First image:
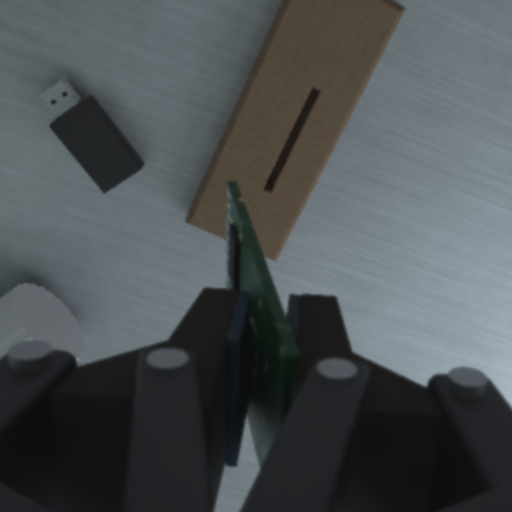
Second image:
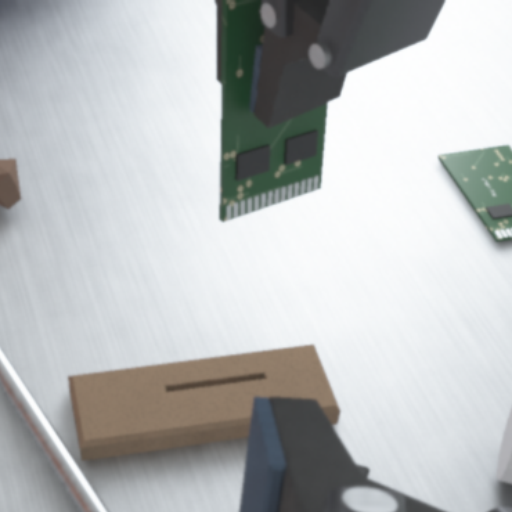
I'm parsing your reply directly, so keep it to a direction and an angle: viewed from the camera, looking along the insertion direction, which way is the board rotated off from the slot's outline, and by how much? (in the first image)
counterclockwise 23°
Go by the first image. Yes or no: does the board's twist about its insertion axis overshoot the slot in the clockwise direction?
No
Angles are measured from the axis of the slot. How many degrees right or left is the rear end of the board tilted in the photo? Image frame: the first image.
10° right.
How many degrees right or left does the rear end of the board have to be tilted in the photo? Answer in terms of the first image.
10° left.
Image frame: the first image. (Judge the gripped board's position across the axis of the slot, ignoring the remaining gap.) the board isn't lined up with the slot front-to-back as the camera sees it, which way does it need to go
forward, toward the camera
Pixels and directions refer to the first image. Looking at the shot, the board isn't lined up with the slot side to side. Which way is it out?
Left
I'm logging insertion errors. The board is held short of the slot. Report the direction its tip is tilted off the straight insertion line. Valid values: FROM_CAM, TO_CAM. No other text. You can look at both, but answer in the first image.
TO_CAM
